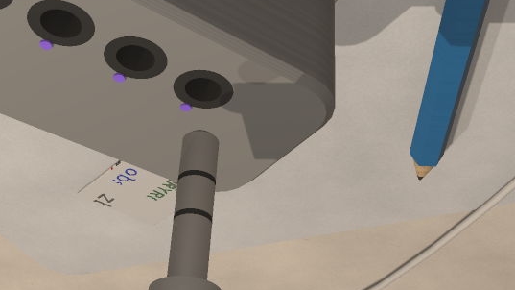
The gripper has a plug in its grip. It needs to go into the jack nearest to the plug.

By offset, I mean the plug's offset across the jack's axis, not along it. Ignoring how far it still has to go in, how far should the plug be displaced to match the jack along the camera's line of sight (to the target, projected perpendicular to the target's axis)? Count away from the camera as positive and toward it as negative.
-1.7 mm
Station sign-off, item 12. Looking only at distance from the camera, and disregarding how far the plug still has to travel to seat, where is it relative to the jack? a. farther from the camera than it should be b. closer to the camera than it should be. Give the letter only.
a
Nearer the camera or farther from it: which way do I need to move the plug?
Nearer the camera.
